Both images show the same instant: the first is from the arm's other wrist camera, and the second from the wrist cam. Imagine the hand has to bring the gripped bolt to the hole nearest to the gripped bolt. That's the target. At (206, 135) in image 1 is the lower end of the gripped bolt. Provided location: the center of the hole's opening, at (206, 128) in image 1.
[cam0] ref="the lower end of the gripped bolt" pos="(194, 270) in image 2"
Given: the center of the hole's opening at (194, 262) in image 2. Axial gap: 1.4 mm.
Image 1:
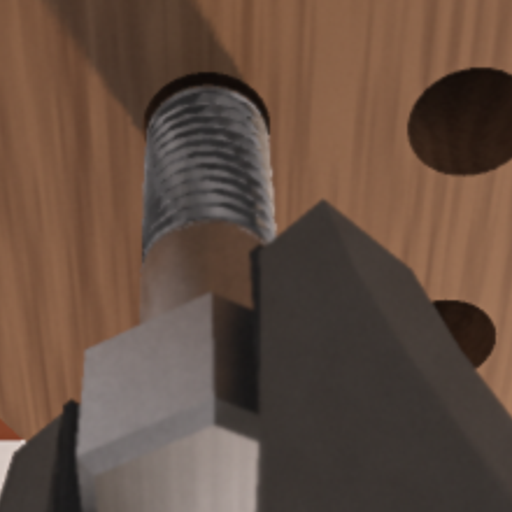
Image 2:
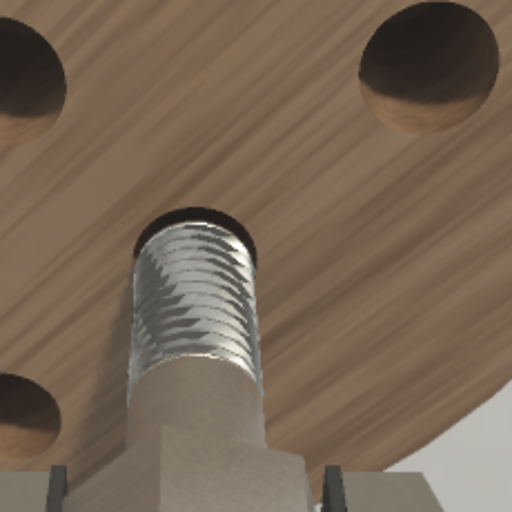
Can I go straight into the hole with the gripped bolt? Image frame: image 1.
Yes. It's lined up and straight, so slide it straight in.
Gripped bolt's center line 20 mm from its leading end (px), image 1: (209, 264)
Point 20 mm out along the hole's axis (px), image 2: (196, 385)
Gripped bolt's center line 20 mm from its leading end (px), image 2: (195, 396)
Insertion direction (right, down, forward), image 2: [0.00, -0.67, 0.74]
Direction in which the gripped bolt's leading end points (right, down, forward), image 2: [0.00, -0.68, 0.74]
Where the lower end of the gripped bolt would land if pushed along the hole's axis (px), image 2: (194, 263)
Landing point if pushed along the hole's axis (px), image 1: (206, 127)
